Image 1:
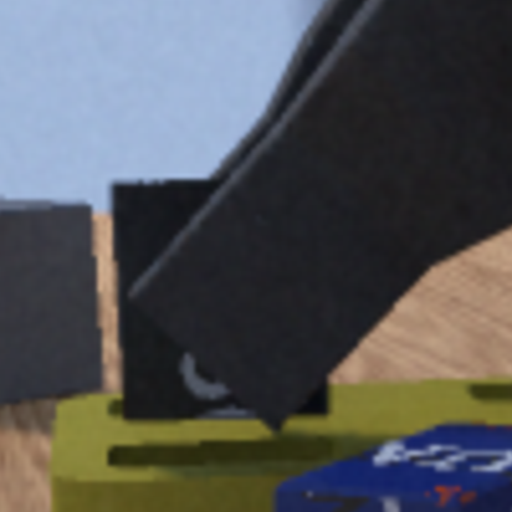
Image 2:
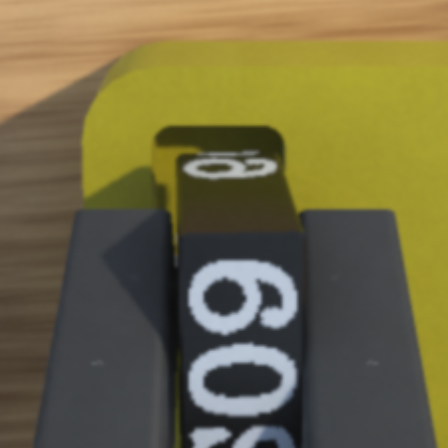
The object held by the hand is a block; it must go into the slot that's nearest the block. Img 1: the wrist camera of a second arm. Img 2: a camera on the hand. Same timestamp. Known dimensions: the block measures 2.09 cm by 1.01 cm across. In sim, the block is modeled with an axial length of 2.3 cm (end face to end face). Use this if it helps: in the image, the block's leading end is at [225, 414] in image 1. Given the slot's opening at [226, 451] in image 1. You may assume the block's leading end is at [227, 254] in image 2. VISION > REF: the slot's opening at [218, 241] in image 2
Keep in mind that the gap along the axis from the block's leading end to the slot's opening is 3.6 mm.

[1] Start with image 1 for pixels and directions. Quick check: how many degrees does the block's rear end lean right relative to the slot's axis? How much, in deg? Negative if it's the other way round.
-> 0

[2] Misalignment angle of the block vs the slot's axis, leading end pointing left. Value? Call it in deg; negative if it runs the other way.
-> 0

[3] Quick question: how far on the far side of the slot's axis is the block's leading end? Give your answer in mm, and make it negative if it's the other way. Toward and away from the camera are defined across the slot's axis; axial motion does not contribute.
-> 1

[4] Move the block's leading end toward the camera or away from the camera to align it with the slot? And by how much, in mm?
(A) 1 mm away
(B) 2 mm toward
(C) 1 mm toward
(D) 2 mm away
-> C

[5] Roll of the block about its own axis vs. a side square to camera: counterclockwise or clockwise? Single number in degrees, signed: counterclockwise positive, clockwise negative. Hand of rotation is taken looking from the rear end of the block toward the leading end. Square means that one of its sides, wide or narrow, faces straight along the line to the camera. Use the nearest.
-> 2

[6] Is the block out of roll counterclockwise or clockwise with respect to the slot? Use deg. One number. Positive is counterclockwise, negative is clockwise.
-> 0

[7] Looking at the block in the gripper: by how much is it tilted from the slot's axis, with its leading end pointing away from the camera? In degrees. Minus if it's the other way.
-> -3
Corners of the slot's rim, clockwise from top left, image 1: [108, 445], [338, 435], [350, 458], [108, 468]
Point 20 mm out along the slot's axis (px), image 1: [216, 250]
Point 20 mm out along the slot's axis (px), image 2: [215, 320]
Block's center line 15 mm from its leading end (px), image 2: [236, 316]
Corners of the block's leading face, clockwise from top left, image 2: [175, 153], [279, 151], [278, 352], [177, 355]
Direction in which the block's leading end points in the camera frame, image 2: [-0.06, -0.19, 0.98]
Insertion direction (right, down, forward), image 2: [0.00, -0.18, 0.98]
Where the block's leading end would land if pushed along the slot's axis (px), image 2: [227, 242]
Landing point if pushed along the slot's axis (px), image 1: [227, 450]
